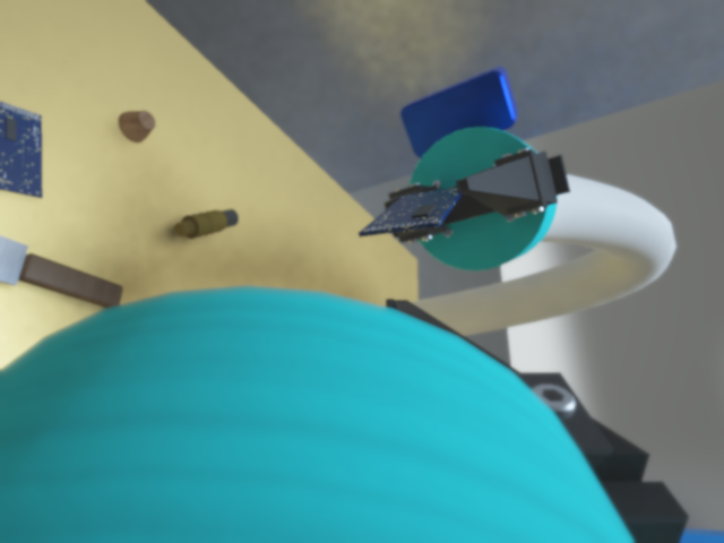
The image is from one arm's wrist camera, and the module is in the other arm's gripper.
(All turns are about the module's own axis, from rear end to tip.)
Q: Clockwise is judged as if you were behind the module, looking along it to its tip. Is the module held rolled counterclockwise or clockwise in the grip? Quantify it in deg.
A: 8° counterclockwise

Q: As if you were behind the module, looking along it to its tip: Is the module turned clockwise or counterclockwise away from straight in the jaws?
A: counterclockwise
